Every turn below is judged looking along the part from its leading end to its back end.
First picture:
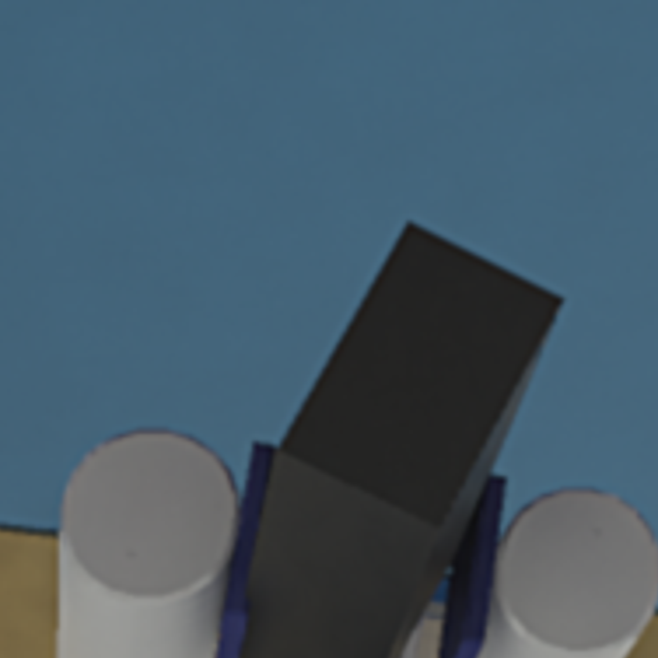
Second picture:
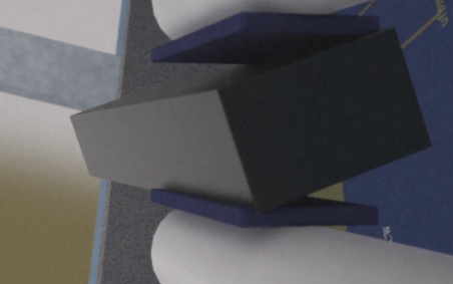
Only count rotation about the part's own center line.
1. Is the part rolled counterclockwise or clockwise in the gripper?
Clockwise
